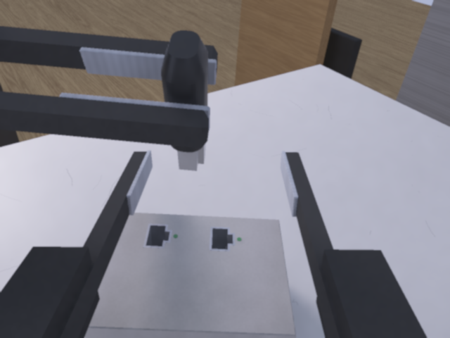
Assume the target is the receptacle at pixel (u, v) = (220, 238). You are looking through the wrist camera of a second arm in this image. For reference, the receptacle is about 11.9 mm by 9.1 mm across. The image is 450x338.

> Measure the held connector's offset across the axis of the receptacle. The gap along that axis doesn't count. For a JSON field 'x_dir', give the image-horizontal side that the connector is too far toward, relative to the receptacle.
left
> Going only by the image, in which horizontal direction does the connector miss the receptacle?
Leftward
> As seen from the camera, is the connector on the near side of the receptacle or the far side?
far
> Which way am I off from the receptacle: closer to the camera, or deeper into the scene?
Deeper into the scene.
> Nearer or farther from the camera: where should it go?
nearer
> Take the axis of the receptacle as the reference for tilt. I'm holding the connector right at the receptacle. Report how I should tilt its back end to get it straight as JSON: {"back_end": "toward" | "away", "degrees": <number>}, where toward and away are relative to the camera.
{"back_end": "away", "degrees": 19}
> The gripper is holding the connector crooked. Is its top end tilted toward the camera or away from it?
toward
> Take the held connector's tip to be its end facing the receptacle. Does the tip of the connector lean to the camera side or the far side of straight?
It leans to the far side, by 19°.
